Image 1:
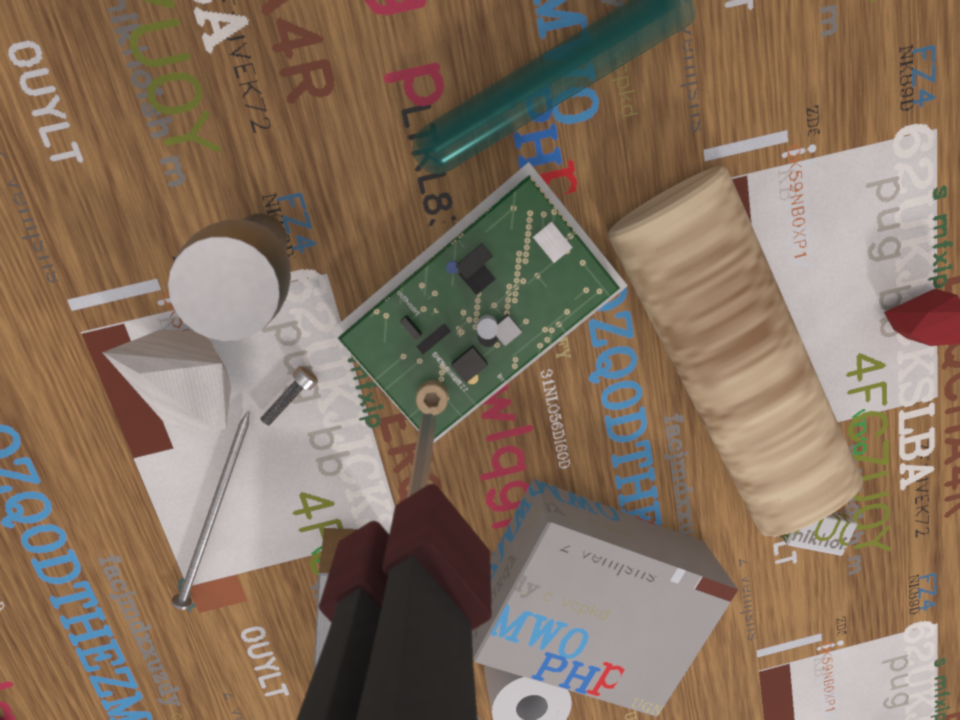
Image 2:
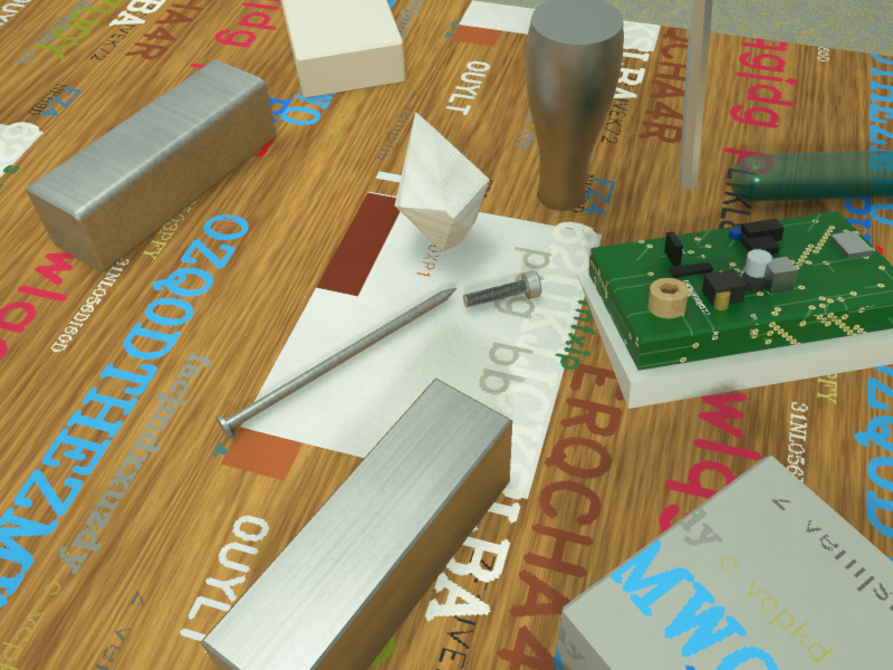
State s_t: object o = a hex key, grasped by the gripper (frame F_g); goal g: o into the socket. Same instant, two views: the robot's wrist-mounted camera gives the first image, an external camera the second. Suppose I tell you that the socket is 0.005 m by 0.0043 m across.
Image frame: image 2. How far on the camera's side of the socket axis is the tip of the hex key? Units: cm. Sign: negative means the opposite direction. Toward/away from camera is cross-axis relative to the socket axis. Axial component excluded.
-0.18
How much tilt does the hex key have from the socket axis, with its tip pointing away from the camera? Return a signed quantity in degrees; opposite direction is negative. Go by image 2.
8
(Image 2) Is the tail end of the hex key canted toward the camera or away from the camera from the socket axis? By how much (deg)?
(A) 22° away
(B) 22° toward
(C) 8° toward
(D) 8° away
C
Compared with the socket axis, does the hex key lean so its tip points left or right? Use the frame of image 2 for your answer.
Right
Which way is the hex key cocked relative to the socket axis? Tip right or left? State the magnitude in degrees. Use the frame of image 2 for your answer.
Right, 2°
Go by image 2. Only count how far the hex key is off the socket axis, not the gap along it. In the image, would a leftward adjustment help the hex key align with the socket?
Yes
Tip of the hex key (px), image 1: (428, 419)
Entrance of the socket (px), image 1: (431, 400)
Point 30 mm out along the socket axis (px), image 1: (425, 429)
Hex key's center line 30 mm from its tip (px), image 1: (420, 475)
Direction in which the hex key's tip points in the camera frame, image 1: [0.00, -0.34, 0.94]
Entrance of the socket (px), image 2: (669, 287)
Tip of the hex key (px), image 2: (687, 184)
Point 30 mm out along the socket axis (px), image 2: (682, 181)
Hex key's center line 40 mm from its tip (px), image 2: (700, 19)
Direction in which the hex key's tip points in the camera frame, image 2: [0.13, 0.68, 0.73]
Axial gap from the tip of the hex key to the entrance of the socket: 2.81 cm
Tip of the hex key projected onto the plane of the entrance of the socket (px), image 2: (675, 284)
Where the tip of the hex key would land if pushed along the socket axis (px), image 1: (434, 393)
